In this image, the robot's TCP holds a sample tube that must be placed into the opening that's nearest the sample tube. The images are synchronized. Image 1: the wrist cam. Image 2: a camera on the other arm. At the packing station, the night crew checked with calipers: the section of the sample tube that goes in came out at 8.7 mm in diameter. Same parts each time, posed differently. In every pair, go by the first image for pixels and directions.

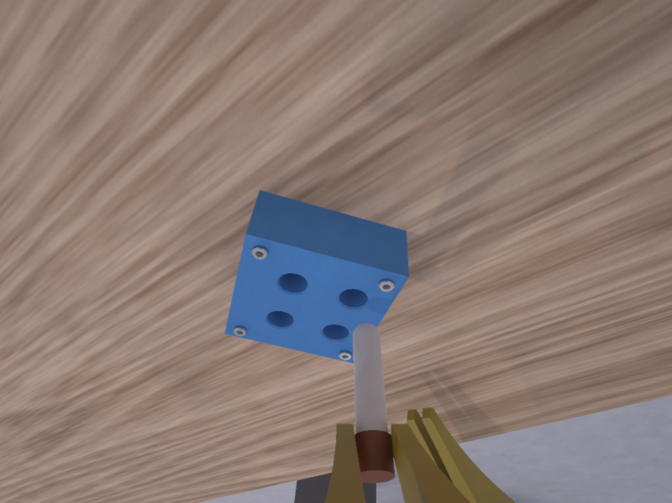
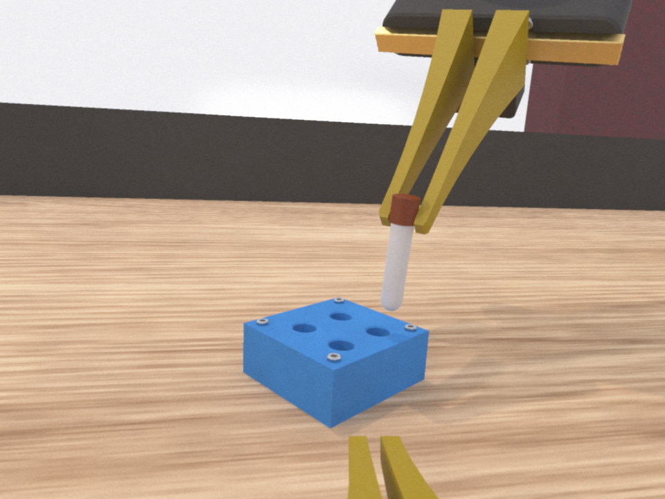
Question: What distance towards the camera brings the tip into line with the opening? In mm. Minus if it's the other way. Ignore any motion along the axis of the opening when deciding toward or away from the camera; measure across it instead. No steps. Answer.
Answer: 0.2

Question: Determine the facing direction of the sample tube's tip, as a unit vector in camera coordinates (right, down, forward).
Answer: [0.00, -0.73, 0.68]

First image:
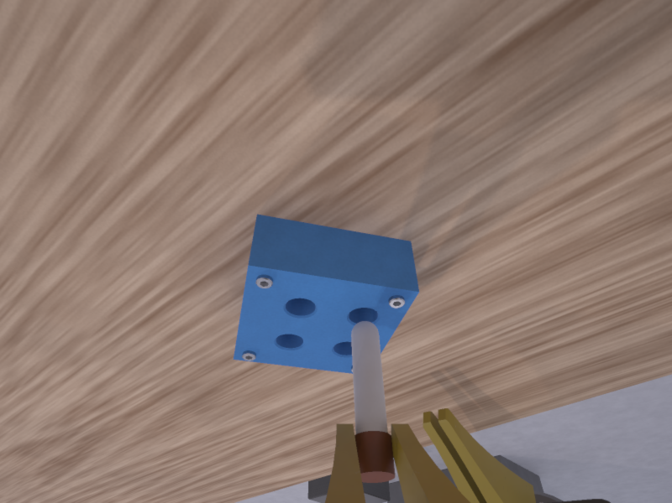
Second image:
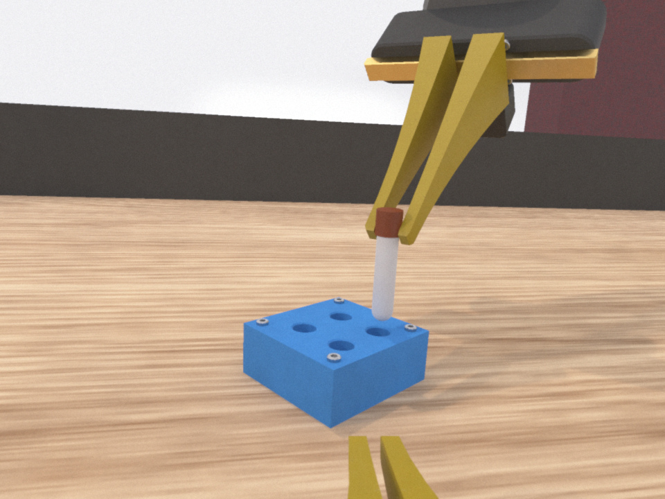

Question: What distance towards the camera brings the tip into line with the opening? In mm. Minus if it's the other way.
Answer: -2.5

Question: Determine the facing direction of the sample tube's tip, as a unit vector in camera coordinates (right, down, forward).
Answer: [-0.01, -0.76, 0.65]
